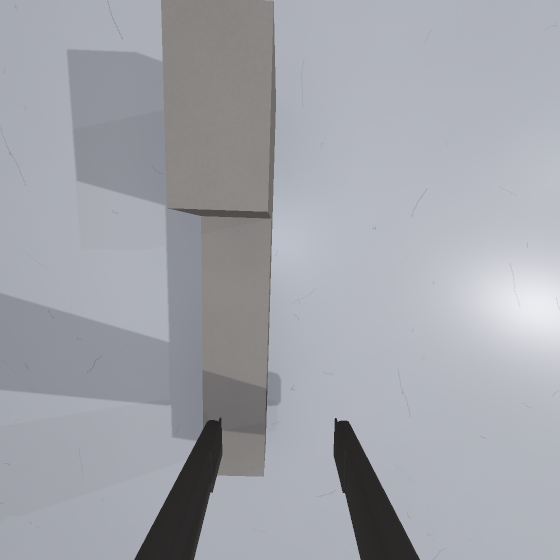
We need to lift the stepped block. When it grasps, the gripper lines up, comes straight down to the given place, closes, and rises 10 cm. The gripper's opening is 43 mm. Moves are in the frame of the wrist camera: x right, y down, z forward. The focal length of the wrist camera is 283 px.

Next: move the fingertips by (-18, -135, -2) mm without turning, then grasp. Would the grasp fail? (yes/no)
no

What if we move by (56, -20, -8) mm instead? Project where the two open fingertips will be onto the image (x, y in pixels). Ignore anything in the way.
(375, 393) and (495, 393)

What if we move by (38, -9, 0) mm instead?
(320, 411) and (432, 411)

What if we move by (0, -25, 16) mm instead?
(230, 358) and (327, 359)
